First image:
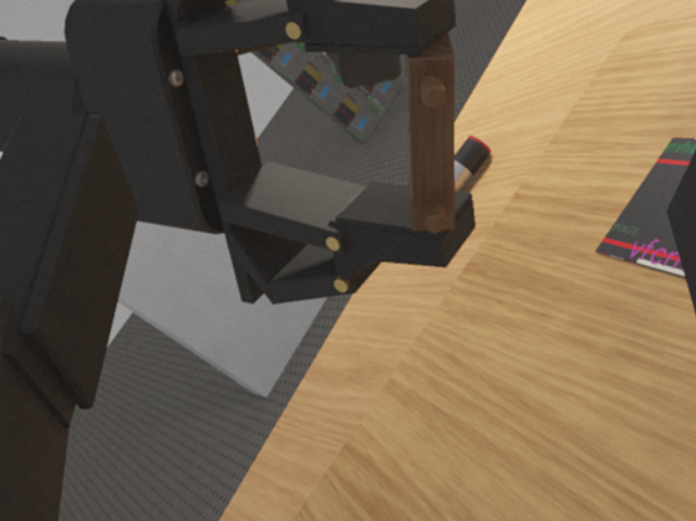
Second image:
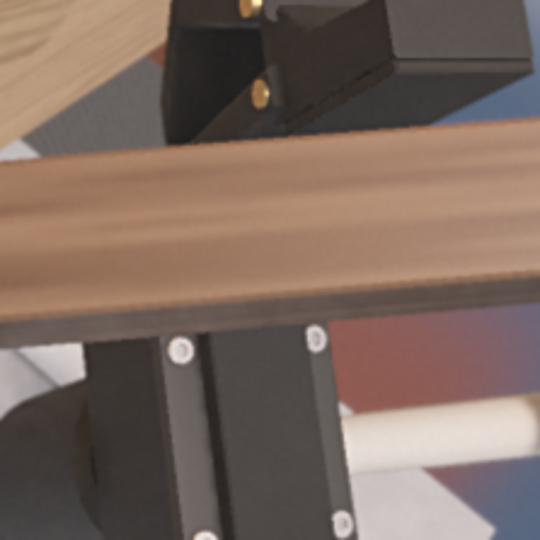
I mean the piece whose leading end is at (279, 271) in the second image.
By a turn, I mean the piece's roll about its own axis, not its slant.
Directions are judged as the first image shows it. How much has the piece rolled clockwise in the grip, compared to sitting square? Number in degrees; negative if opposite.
5
